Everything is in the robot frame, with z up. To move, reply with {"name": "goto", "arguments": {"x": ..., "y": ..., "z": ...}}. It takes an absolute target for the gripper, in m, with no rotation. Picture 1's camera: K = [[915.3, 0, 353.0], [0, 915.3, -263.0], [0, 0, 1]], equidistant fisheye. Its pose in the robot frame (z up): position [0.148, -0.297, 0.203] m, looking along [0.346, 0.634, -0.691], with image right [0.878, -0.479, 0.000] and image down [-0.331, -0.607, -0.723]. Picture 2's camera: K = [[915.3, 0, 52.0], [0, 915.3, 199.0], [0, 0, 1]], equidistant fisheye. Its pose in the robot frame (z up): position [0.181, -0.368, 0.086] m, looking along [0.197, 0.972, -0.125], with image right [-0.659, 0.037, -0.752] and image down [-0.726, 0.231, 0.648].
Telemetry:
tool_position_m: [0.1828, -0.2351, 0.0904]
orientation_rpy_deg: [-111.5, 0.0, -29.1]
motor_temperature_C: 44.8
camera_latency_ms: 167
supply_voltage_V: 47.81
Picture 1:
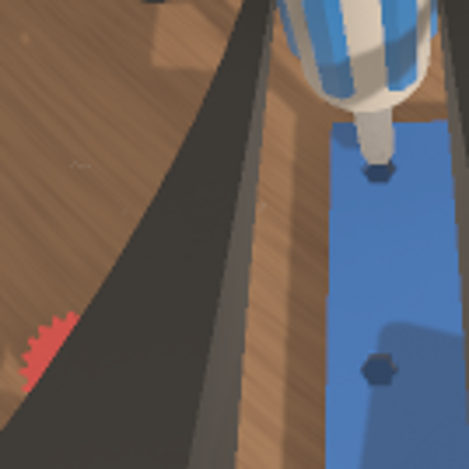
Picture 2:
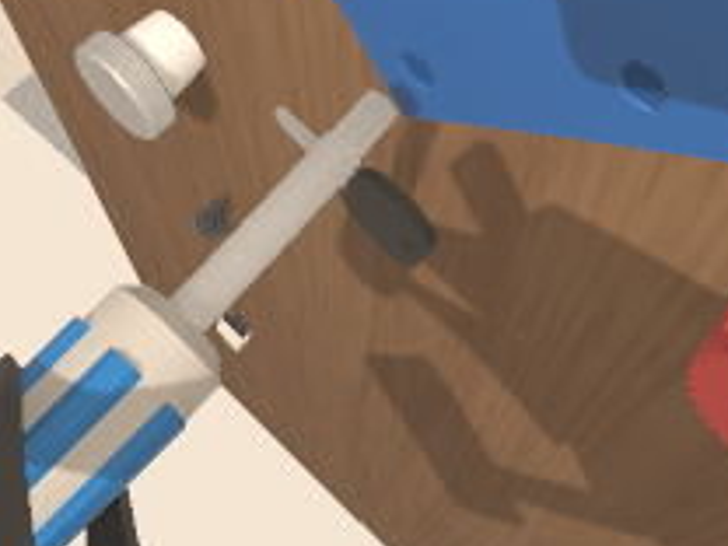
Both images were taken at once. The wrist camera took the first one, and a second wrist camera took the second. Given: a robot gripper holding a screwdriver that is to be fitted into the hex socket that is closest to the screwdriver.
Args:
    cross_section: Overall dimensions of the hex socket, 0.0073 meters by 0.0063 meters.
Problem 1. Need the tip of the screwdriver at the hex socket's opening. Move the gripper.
{"name": "goto", "arguments": {"x": 0.1827, "y": -0.2358, "z": 0.0824}}
